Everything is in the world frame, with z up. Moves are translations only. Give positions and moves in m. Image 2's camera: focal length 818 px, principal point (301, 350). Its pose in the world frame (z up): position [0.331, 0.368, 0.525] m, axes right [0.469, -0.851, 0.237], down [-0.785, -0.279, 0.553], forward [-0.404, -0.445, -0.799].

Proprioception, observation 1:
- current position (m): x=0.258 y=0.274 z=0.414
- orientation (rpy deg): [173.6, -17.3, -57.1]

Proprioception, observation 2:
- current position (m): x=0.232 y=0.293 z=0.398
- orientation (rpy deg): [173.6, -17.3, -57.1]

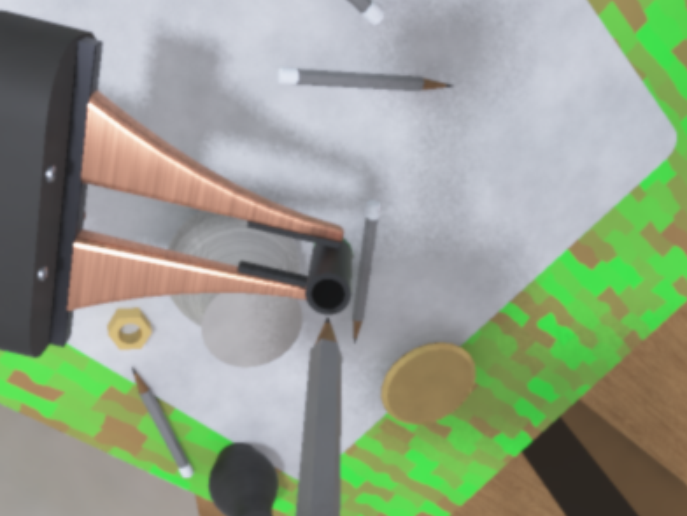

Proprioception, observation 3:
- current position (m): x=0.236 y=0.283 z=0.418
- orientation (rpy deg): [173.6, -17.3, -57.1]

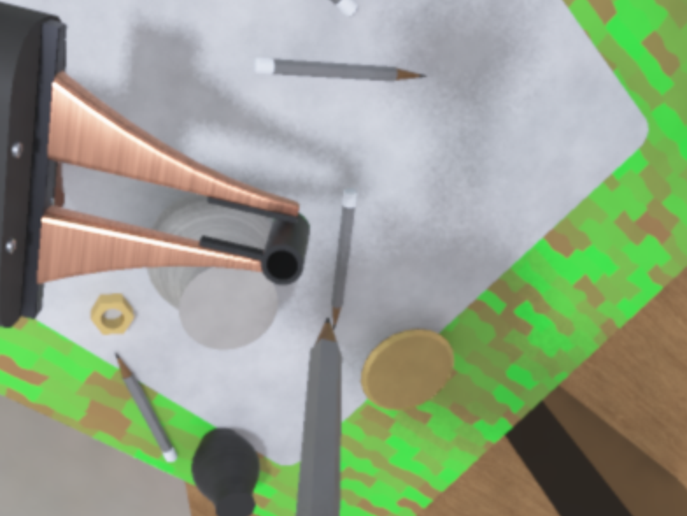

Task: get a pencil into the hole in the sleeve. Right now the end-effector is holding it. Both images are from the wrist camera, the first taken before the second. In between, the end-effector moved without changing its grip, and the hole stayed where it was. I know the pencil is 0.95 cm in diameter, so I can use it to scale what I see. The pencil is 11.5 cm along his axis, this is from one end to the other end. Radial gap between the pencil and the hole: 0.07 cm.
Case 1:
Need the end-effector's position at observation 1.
x=0.258 y=0.274 z=0.414
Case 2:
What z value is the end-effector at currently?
0.418 m
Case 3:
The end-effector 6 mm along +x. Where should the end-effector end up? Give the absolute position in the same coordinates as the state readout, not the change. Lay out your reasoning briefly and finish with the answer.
Now at x=0.236 y=0.283 z=0.418
Move by x=0.006 y=0.000 z=0.000
x: 0.236 + 0.006 = 0.242
y: 0.283 + 0.000 = 0.283
z: 0.418 + 0.000 = 0.418
Final answer: x=0.242 y=0.283 z=0.418
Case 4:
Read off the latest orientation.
[173.6, -17.3, -57.1]
